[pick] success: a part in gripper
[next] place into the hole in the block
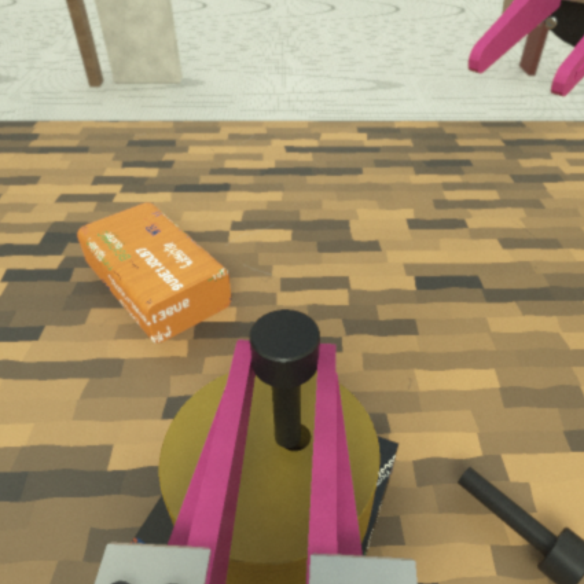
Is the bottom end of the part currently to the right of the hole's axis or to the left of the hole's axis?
Left
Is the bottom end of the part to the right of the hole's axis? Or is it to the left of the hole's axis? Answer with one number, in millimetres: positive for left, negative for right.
2.0
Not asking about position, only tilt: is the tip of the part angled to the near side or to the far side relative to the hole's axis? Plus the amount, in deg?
0 degrees
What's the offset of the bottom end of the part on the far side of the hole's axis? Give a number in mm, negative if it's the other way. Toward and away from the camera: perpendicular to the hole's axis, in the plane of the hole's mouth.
-0.6
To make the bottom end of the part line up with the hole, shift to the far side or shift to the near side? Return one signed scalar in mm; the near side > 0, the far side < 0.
-0.6
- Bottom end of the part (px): [287, 436]
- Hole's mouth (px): [294, 436]
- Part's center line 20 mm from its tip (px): [286, 393]
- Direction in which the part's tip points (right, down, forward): [-0.02, 0.74, 0.67]
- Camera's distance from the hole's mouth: 15.2 cm
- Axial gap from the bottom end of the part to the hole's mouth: 1.3 mm
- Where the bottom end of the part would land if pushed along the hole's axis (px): [287, 438]
